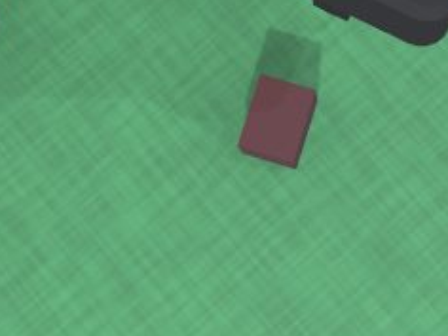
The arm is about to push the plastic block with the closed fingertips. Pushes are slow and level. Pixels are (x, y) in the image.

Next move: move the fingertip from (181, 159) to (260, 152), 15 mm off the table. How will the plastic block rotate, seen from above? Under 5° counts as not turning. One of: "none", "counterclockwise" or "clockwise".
counterclockwise
